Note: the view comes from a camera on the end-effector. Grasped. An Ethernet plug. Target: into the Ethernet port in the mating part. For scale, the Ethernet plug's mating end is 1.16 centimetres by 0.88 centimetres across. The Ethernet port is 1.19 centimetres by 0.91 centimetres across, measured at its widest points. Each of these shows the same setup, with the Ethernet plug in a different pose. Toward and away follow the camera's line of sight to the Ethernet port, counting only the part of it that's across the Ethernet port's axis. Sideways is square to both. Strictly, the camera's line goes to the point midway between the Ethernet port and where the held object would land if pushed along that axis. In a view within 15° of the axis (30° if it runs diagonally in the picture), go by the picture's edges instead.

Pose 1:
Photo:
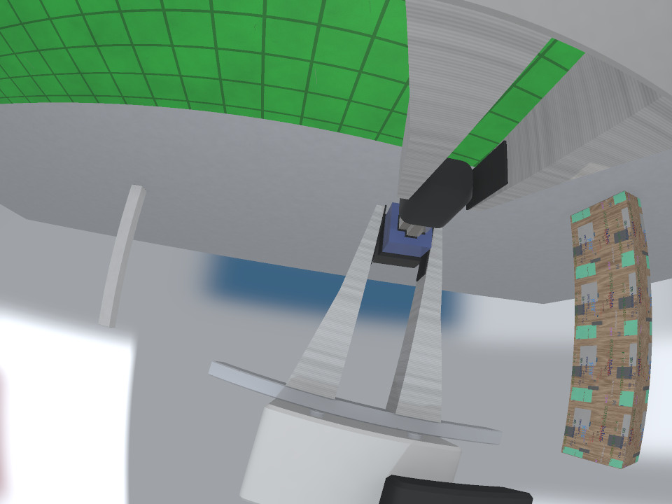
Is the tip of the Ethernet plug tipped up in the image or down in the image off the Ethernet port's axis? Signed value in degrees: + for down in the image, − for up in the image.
0
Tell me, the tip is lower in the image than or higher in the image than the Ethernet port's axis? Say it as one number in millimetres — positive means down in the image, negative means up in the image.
0.1
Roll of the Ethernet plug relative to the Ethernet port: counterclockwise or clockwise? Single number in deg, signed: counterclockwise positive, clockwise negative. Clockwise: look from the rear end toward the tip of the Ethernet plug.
0
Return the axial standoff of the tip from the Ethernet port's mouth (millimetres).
2.2

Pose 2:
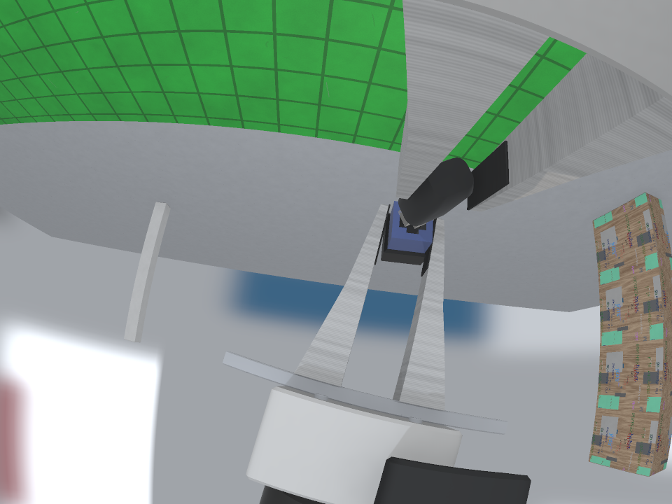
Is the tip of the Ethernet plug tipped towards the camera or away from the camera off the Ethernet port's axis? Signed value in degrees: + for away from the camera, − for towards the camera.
6
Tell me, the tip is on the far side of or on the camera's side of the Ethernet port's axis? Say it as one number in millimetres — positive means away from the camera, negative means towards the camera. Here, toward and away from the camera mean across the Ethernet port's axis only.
-1.3
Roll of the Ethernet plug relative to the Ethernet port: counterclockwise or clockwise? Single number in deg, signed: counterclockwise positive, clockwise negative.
31
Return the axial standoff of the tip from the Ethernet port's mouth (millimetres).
9.2

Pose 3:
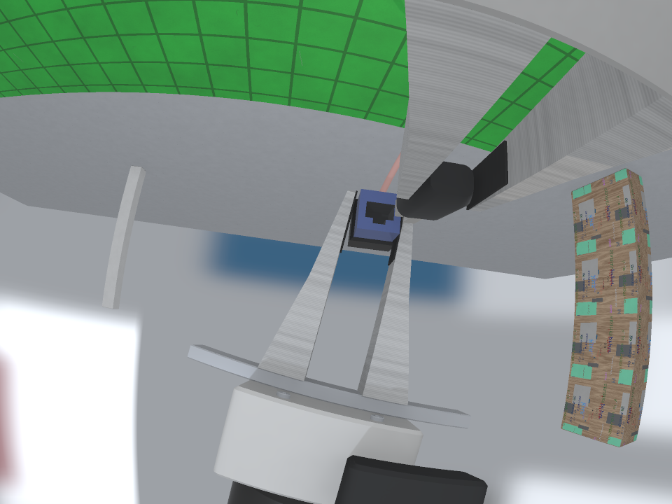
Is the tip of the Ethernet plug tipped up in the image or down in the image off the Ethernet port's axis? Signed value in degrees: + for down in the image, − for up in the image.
-5
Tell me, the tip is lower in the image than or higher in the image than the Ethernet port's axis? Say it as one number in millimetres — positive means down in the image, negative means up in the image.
0.7
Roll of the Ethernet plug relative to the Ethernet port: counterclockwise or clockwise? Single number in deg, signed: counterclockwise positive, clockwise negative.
3
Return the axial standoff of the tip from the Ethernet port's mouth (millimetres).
4.4

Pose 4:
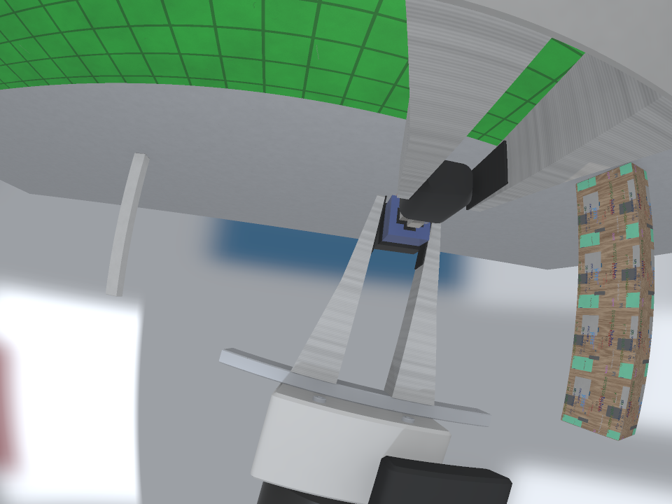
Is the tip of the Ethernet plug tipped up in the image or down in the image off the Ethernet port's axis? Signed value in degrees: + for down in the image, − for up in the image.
0
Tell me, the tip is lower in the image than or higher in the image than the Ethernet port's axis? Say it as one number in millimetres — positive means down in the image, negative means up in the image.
0.0
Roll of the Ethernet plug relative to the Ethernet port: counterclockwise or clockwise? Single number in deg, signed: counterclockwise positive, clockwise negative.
0
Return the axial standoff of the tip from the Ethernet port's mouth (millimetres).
5.3
